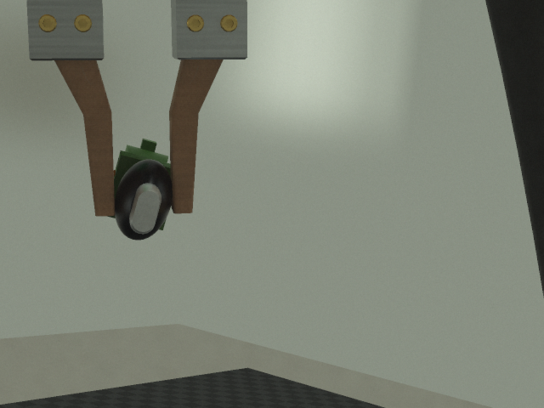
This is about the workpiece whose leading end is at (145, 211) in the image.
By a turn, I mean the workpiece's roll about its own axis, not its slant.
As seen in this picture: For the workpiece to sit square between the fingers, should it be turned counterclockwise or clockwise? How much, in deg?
17° counterclockwise
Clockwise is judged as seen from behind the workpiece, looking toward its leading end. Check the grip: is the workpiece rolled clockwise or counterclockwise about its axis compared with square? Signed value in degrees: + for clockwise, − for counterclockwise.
-17
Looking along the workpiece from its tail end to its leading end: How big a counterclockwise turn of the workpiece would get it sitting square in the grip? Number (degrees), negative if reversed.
-17
